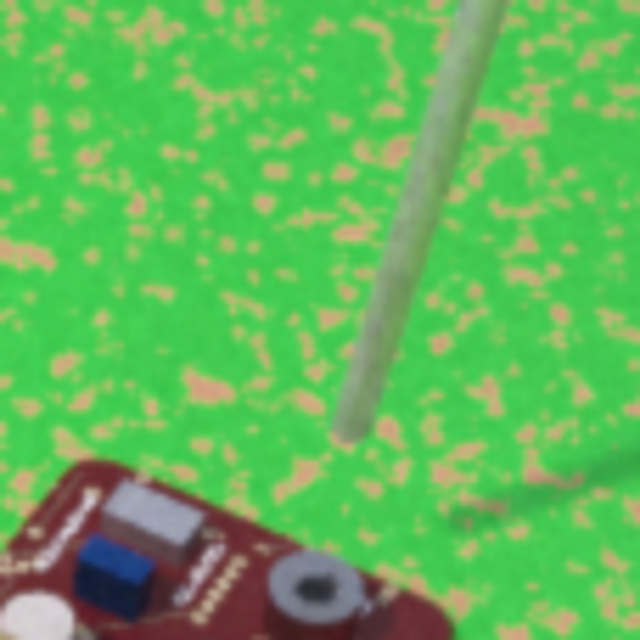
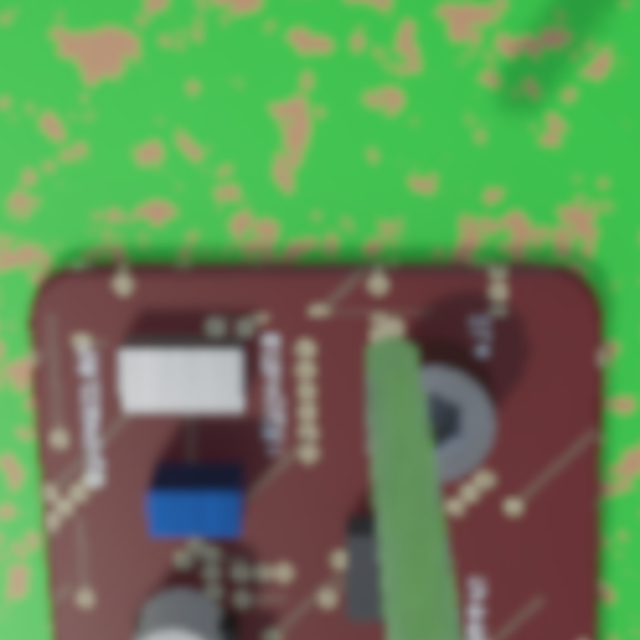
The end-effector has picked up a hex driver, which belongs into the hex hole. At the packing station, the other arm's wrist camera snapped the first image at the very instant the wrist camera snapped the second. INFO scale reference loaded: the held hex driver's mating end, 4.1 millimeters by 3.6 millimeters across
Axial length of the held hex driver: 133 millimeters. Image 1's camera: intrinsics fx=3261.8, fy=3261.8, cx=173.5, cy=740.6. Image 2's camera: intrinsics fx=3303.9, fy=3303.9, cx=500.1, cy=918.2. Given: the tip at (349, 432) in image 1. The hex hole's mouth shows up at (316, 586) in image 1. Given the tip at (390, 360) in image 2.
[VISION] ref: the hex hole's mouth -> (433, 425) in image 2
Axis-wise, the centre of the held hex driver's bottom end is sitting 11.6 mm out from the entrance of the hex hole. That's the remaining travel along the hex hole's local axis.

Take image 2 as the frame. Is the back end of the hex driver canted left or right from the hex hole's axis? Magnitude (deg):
3 degrees right

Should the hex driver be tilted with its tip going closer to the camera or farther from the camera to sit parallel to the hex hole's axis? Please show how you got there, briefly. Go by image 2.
If it were straight, the hex driver would be seen about 21° from end-on
It's seen about 16° from end-on
Its back end leans 21 - 16 = 5° closer to the camera, so its tip points farther from the camera
Answer: Closer

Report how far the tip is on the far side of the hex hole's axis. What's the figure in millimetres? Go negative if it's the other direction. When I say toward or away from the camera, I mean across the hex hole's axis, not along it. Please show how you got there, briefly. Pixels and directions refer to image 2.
Image 2: tip at (390, 360), hex hole at (433, 425)
Image 1: tip at (349, 432), hex hole at (316, 586)
Let g be the gap along the axis, d the offset away from image 2's camera, and s the offset to the right in image 2
s ≈ -3.3 mm
In image 2 it looks -4.4 mm out along the axis: 0.38 g + 0.93 d + 0.02 s = -4.4
In image 1 it looks 15.1 mm out along the axis: 0.67 g - 0.69 d - 0.28 s = 15.1
Solving: g = 11.5 mm, d = -9.4 mm
Answer: -9.4
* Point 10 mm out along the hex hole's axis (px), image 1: (329, 516)
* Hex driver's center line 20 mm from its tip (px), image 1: (398, 275)
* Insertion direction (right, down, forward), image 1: [-0.09, 0.62, 0.78]
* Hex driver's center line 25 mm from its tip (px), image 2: (404, 469)
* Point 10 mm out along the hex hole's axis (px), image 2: (430, 478)
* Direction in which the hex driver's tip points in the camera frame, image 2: [-0.06, -0.43, 0.90]
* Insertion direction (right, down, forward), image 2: [0.00, -0.51, 0.86]
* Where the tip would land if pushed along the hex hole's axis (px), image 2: (395, 303)
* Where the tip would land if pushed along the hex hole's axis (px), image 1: (334, 513)
